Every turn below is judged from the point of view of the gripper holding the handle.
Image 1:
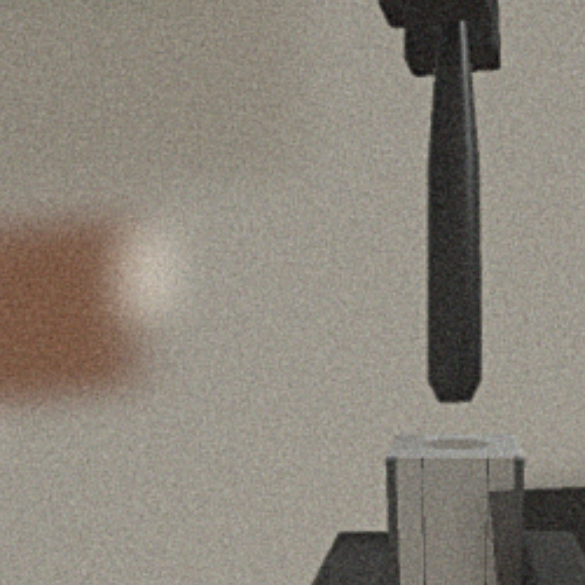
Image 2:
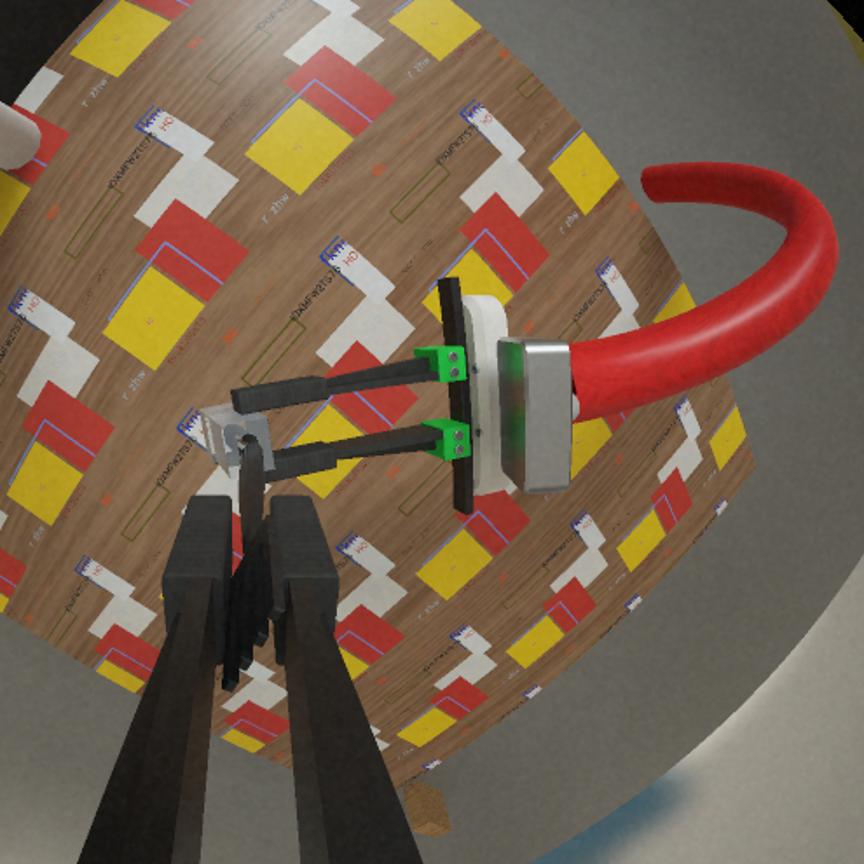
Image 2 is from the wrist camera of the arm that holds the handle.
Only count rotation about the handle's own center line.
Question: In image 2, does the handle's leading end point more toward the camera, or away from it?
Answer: Away
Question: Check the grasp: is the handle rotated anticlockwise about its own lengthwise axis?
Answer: No
